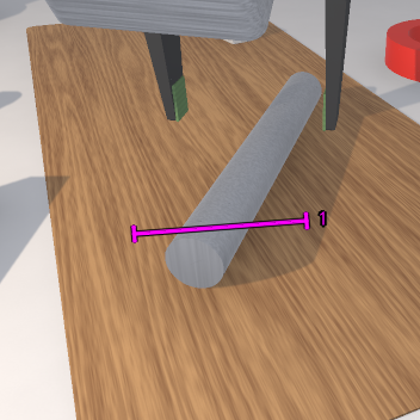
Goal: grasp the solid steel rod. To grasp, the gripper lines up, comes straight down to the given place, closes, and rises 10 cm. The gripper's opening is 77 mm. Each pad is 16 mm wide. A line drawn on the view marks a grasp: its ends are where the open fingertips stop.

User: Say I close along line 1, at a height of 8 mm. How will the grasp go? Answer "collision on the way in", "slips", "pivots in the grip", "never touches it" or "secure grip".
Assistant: pivots in the grip
